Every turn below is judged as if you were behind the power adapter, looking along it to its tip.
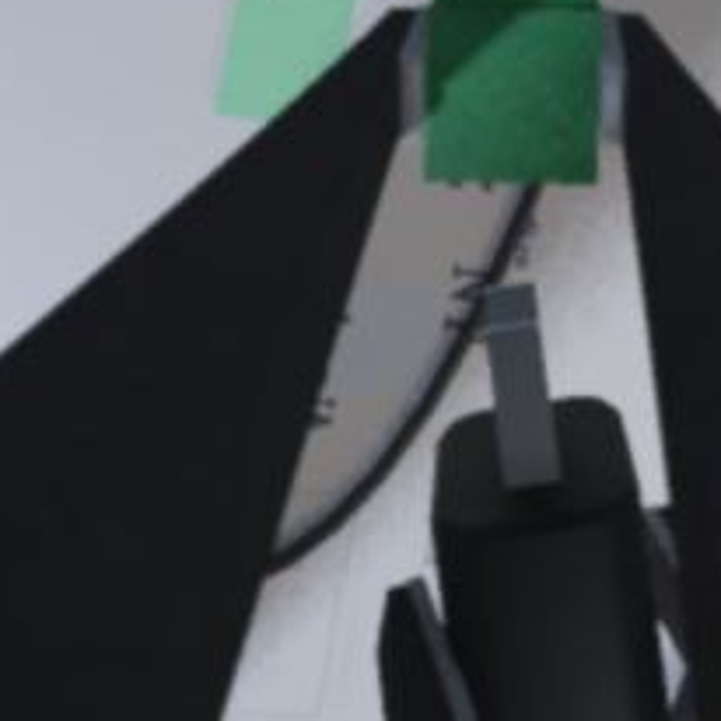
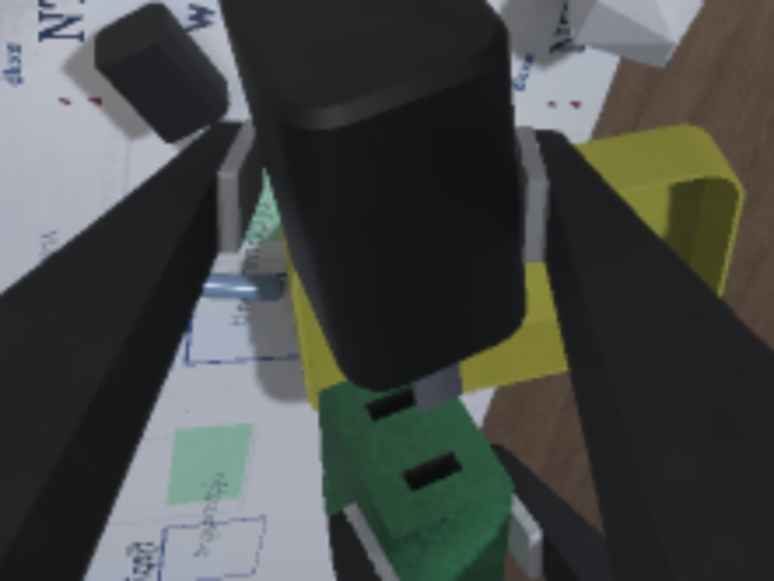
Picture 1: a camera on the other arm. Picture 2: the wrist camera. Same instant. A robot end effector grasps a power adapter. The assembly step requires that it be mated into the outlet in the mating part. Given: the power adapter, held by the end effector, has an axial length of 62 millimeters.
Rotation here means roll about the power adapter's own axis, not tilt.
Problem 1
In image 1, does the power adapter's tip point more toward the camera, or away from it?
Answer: toward
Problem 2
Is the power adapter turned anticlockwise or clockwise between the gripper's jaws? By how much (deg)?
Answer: 24° anticlockwise
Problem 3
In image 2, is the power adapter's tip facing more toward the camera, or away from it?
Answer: away
